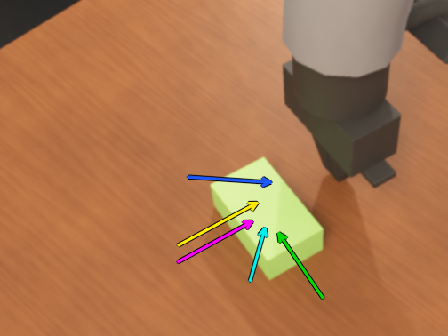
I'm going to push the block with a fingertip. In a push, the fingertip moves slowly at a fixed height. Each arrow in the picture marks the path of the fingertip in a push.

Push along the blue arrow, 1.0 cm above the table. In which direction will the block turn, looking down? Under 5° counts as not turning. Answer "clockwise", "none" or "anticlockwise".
clockwise
